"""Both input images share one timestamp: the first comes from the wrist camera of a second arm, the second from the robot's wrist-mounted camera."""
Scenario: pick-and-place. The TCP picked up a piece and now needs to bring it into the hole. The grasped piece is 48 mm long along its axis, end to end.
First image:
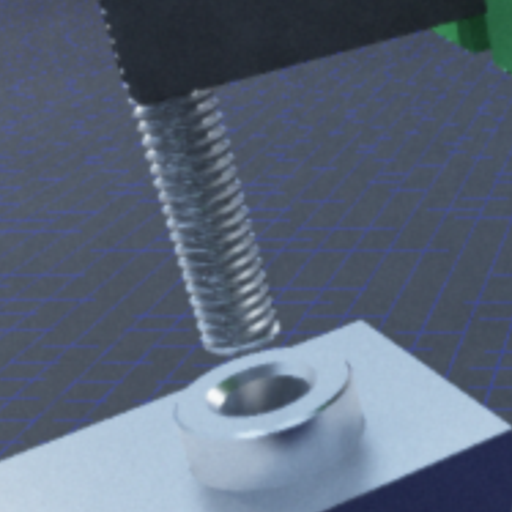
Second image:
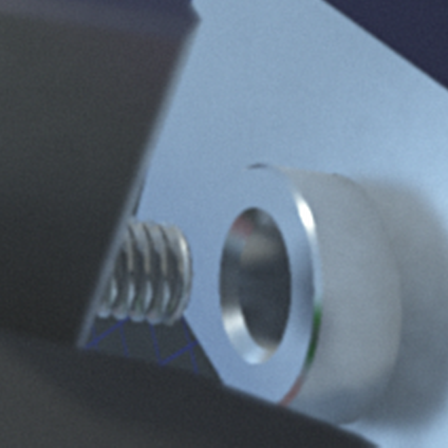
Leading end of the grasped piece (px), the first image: (242, 337)
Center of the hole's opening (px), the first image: (262, 388)
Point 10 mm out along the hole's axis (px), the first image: (237, 300)
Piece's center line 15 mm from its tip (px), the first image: (202, 198)
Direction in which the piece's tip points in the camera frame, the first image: [0.19, 0.88, 0.44]
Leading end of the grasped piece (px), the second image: (172, 273)
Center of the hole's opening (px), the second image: (253, 283)
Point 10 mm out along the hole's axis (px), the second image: (132, 266)
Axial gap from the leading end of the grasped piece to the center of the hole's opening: 6 mm
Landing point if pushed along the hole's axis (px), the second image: (248, 284)
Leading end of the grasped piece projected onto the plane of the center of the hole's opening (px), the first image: (258, 392)
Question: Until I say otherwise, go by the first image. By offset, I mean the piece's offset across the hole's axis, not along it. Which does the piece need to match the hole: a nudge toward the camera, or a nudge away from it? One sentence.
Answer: It needs a nudge away from the camera.
